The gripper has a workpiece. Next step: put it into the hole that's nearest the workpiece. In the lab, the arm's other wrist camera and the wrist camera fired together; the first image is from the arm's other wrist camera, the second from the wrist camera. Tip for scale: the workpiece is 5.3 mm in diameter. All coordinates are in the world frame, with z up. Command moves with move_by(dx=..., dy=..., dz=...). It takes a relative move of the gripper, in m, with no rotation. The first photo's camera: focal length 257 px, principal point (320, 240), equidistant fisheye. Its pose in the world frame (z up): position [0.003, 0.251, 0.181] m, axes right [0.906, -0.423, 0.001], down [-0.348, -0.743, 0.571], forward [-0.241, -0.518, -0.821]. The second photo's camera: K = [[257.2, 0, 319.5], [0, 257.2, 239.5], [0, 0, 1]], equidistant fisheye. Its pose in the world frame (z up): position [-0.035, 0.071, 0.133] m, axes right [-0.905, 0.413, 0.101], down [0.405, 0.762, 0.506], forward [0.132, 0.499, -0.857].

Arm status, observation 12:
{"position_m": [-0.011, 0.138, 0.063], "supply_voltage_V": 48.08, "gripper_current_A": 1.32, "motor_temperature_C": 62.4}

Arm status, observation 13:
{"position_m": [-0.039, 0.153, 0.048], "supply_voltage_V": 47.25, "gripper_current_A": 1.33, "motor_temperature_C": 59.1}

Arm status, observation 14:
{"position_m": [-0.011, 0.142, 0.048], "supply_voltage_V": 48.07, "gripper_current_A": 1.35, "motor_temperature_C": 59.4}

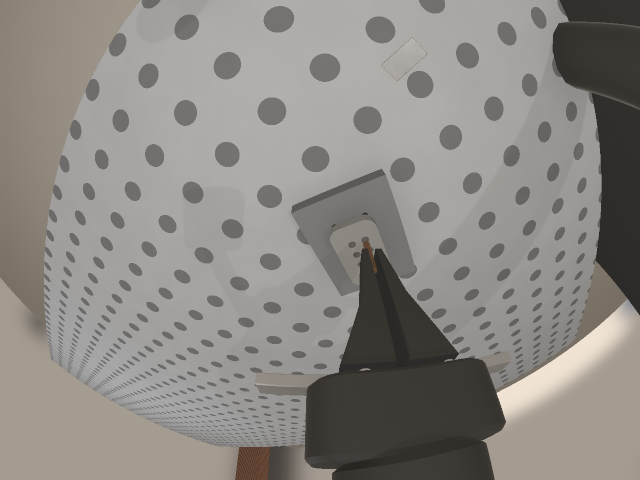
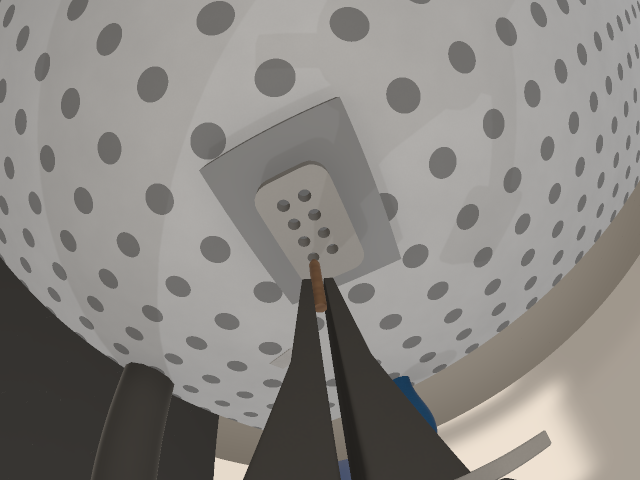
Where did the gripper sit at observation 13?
[-0.039, 0.153, 0.048]
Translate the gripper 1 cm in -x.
move_by(dx=-0.010, dy=0.000, dz=0.000)
